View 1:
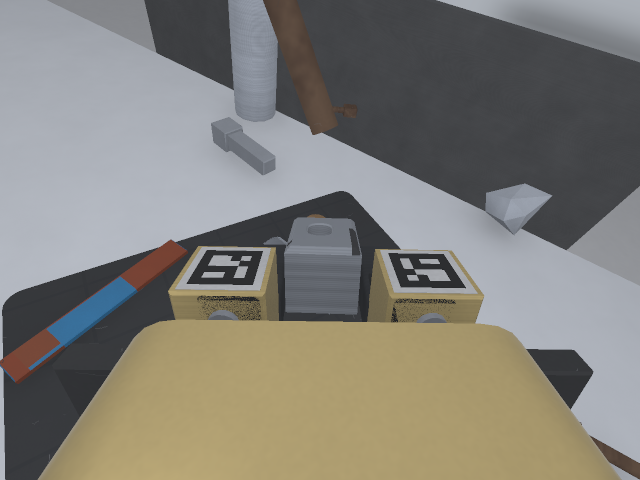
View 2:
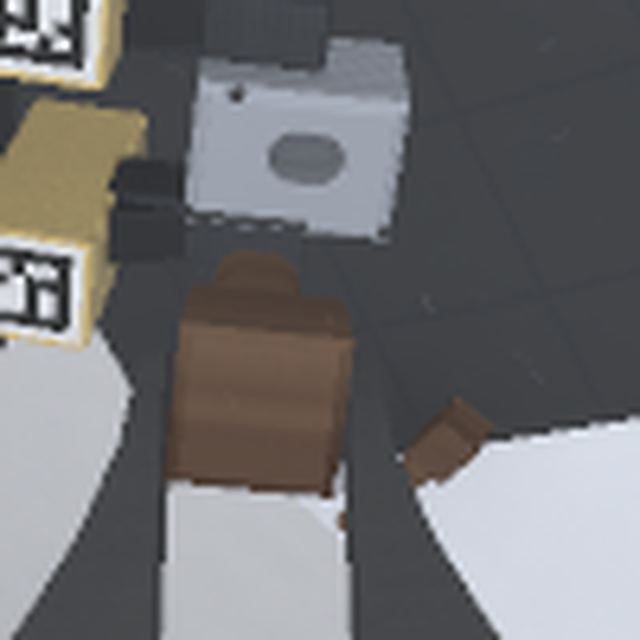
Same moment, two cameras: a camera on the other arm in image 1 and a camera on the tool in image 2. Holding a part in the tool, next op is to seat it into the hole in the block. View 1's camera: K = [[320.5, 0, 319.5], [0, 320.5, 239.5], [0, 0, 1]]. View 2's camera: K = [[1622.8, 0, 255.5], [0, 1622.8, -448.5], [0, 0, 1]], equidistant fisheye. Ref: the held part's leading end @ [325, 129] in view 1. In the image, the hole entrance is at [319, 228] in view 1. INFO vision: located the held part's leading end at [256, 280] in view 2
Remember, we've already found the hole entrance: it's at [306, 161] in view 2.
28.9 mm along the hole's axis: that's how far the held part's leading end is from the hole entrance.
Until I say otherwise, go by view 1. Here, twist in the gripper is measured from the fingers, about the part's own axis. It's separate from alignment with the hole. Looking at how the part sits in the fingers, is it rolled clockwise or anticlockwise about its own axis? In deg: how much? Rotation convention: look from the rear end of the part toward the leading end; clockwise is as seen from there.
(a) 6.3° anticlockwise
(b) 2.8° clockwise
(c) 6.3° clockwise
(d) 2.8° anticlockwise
c
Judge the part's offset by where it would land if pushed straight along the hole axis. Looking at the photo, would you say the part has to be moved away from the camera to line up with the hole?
Yes
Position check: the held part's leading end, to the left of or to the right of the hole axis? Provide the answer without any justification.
Right
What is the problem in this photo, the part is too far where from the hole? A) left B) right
B
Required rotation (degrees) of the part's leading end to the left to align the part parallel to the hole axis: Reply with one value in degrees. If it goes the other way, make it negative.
21.9
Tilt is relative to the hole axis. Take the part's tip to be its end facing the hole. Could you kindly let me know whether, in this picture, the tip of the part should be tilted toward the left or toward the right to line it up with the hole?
The tip should be tilted toward the left.
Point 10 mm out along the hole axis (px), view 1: [320, 196]
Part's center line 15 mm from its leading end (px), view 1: [302, 65]
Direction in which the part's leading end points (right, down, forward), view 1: [0.35, 0.85, 0.38]
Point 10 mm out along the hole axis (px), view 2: [308, 199]
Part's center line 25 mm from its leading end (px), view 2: [257, 325]
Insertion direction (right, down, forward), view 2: [0.01, -0.11, 0.99]
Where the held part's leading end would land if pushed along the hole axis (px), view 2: [259, 161]
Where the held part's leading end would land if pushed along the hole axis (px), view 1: [322, 236]
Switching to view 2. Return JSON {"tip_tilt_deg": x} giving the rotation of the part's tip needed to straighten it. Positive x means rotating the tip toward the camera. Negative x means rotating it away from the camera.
{"tip_tilt_deg": 22.0}
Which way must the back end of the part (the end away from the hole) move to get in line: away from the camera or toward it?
Away from the camera
